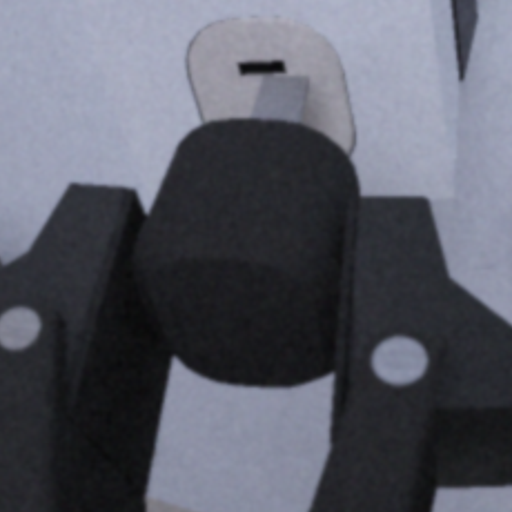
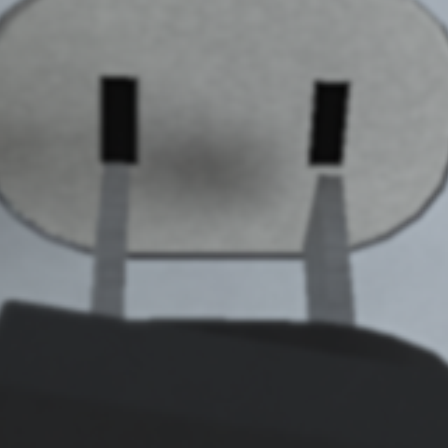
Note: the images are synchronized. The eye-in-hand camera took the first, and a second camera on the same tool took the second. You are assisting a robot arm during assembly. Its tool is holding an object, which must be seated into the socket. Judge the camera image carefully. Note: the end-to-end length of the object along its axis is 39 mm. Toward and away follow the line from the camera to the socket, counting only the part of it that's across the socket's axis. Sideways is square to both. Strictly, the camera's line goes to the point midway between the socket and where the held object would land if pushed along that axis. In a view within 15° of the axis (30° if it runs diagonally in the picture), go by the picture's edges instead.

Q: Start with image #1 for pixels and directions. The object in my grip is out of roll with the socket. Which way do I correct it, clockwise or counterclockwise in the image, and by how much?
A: Counterclockwise, by 5°.
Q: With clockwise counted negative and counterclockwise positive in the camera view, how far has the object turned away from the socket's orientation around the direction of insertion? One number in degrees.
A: -5°
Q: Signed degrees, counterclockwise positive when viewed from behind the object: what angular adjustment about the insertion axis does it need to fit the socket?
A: +5
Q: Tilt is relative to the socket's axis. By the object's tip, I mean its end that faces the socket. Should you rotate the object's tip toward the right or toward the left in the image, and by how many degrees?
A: Toward the right, 2°
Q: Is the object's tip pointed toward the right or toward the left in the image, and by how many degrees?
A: Toward the left, 2°
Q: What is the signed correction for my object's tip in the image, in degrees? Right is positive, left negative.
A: 2°
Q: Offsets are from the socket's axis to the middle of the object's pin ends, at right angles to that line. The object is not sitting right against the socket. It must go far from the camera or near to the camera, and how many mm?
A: Far from the camera, by 1.5 mm.
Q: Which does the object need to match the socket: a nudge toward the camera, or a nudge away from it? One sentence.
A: It needs a nudge away from the camera.
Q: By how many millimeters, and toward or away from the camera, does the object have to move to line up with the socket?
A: 1.5 mm away from the camera.
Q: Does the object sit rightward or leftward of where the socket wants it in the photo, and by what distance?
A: Rightward, 3.4 mm
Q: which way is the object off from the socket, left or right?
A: right
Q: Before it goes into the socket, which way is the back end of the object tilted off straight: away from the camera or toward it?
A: The back end is tilted 3° toward the camera.
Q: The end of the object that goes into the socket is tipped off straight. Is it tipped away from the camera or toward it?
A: away
